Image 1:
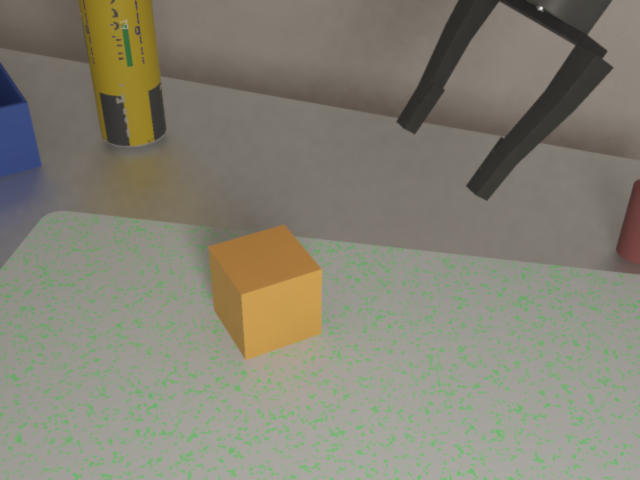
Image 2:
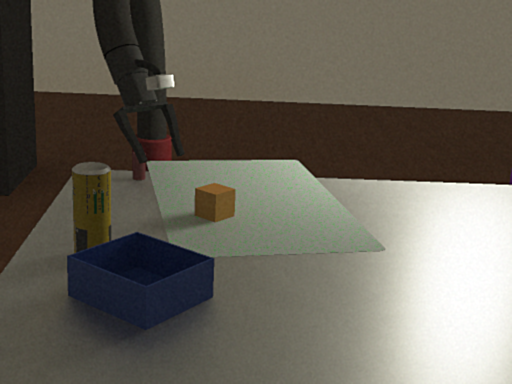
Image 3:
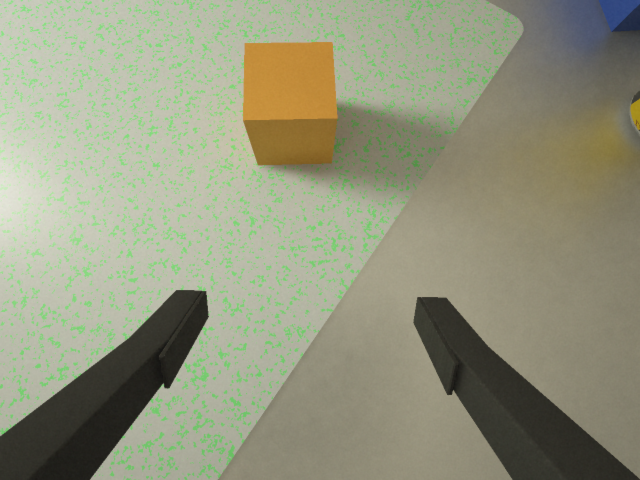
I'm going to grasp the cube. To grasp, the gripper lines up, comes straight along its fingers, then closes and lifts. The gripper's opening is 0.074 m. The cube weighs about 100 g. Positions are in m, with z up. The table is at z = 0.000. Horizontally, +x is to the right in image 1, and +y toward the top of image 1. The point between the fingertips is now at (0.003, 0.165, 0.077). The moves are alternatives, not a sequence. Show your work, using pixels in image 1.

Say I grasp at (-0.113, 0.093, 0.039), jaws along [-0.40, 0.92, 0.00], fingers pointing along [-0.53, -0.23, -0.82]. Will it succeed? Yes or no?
Open fingertips: (221, 245) and (265, 321)
Their height above the table: 0.039 m
Way in: clear.
The fingers overlap it by 0.016 m from their tips.
Width at the pads: 0.049 m
Once gripped, the pads press on it head-on.
Weight: about 100 g
Center of mass: (265, 290)
The pads can hold that.
Answer: Yes

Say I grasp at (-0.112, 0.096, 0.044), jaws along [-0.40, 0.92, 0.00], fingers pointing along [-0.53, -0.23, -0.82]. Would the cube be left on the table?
Open fingertips: (223, 235) and (266, 310)
Their height above the table: 0.044 m
Way in: clear.
The fingers overlap it by 0.010 m from their tips.
Width at the pads: 0.049 m
Once gripped, the pads press on it about 5° from head-on.
Weight: about 100 g
Center of mass: (265, 290)
The pads can hold that.
Answer: No

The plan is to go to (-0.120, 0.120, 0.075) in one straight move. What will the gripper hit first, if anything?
Path of the gripper's tip: (438, 158) to (229, 200)
Height above the table: 0.077 m to 0.075 m
Nothing is in the way.
Answer: Nothing
